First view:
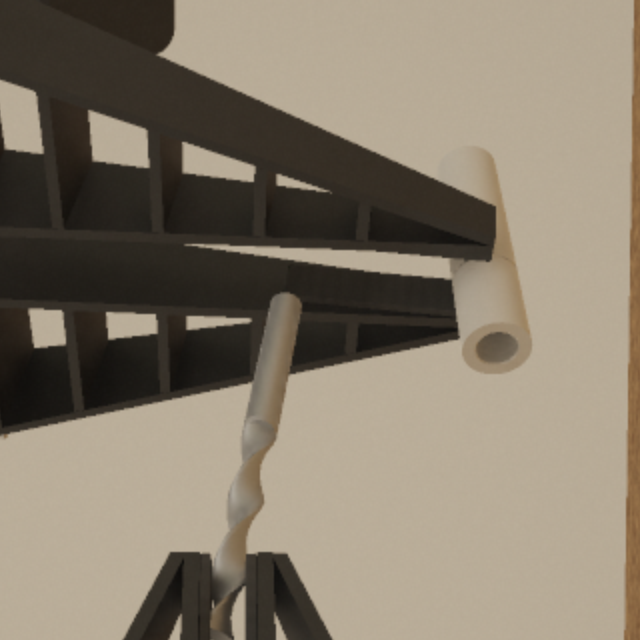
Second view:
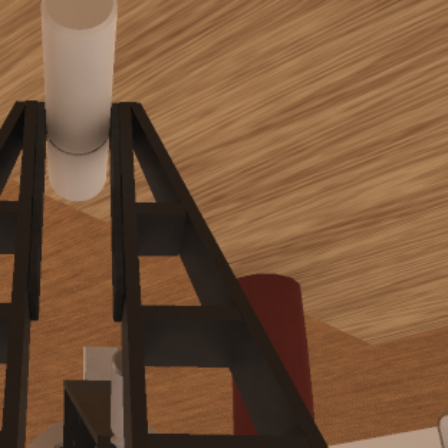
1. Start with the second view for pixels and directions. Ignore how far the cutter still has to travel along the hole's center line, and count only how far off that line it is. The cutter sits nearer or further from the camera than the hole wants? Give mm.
Nearer, 29.9 mm.
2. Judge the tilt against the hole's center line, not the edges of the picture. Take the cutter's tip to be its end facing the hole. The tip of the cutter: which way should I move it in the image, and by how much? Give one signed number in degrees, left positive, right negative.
-2°
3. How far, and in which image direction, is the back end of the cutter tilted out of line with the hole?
2° to the right
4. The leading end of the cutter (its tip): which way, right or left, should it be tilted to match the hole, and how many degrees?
Right, 2°
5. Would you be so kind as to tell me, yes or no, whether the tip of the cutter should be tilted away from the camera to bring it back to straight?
No
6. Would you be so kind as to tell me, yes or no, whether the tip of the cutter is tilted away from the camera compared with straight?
Yes
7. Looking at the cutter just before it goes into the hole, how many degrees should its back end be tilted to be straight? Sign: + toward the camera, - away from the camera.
-6°
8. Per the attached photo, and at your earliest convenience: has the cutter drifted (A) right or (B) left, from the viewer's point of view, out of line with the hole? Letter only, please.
A
